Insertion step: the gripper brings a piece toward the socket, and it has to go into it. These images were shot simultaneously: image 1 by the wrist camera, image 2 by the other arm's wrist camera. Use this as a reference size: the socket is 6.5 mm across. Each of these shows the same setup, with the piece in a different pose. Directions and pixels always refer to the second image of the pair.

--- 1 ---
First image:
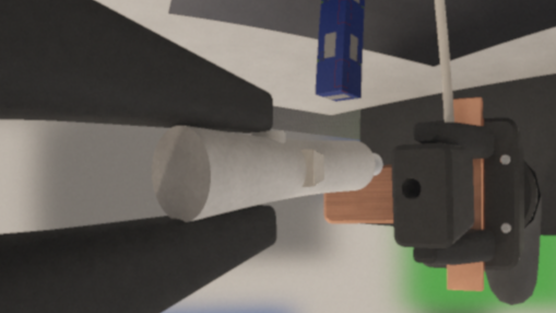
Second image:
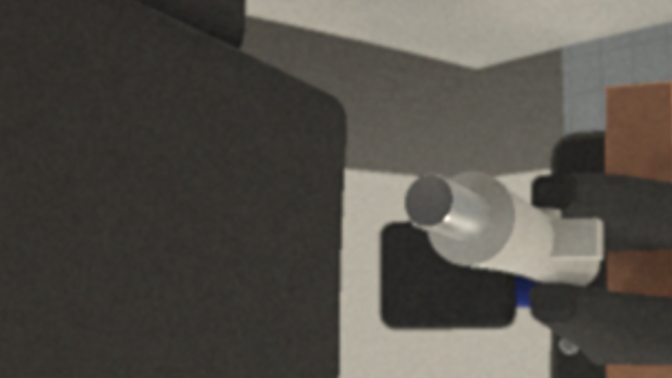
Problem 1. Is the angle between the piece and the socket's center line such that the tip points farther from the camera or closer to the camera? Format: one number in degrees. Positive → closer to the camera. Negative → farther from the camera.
3

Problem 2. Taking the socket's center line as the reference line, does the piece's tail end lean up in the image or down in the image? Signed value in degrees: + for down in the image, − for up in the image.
1

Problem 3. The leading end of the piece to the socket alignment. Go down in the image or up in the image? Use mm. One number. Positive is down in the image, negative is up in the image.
8.5

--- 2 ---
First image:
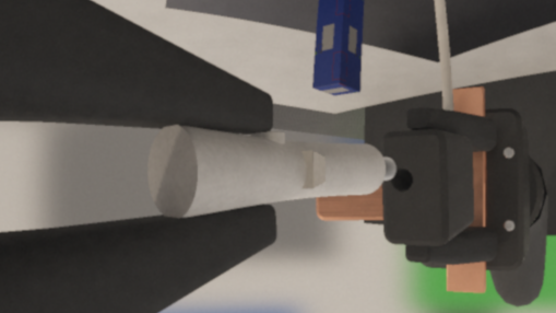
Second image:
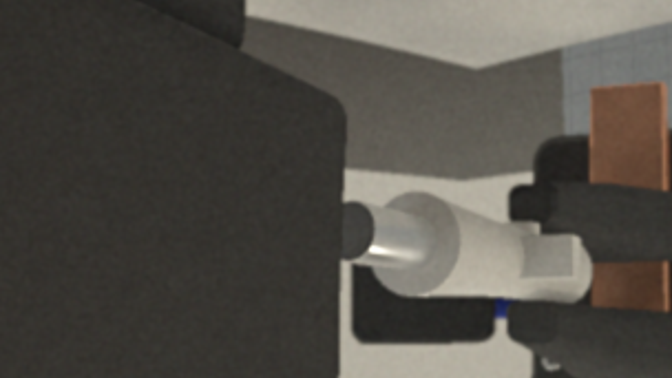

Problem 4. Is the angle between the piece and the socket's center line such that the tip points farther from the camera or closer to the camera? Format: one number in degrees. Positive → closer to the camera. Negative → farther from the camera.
0

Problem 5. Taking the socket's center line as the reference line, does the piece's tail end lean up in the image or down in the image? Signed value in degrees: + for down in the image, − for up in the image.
-1

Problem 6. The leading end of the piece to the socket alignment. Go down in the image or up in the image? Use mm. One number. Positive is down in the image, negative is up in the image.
3.4

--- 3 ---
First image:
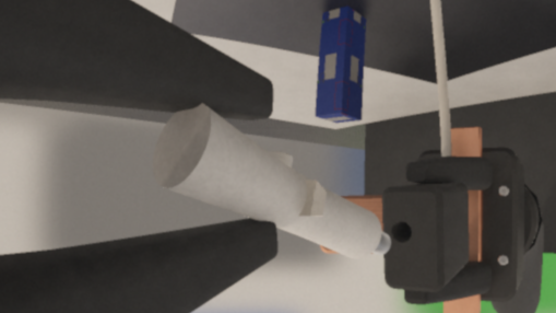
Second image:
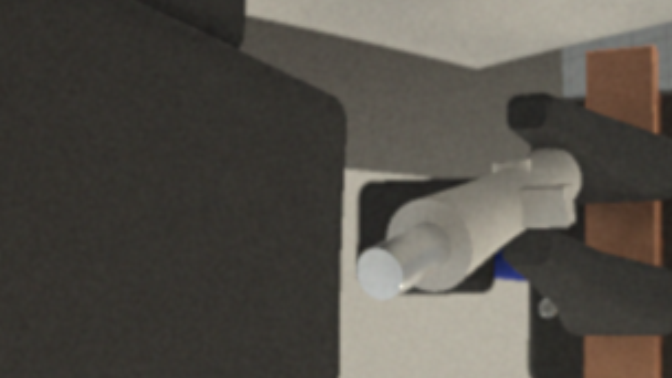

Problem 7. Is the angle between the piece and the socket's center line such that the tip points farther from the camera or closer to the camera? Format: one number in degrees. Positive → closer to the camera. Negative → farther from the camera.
3

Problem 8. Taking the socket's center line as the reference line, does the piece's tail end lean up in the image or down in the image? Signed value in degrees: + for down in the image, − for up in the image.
-20

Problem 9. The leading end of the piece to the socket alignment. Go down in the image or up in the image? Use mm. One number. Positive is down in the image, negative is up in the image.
-0.4

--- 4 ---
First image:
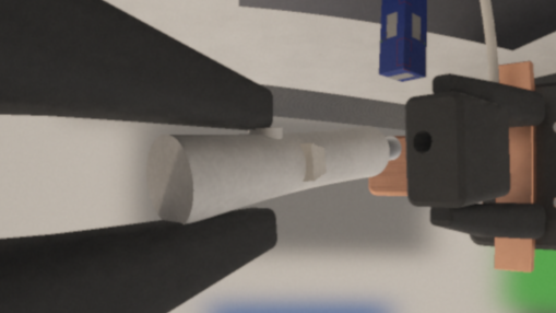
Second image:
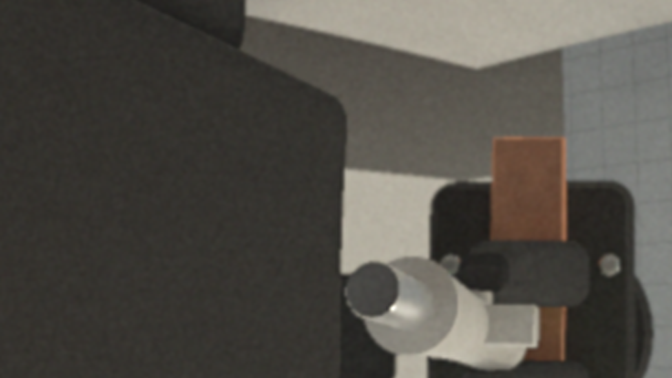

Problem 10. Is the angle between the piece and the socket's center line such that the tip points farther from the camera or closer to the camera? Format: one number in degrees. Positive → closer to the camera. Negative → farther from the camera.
10

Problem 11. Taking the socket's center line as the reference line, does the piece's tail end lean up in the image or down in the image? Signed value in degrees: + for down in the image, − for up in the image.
6

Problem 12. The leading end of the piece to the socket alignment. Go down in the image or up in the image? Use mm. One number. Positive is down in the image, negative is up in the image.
-2.0

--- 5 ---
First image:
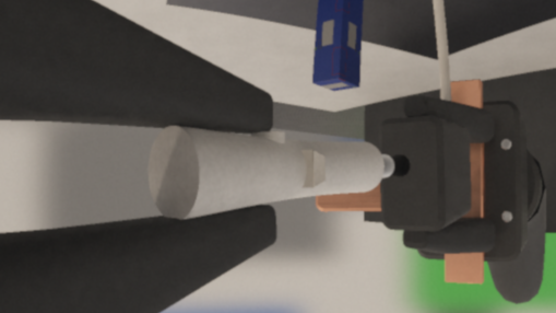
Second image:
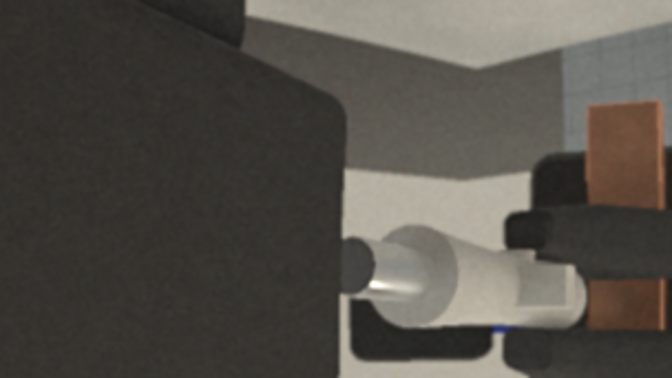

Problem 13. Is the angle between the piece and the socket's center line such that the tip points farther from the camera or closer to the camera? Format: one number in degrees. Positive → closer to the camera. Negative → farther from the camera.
0

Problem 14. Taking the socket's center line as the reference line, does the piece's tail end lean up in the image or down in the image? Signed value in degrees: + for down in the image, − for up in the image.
0

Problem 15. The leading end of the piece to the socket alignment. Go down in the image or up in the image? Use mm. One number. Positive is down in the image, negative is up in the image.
0.0
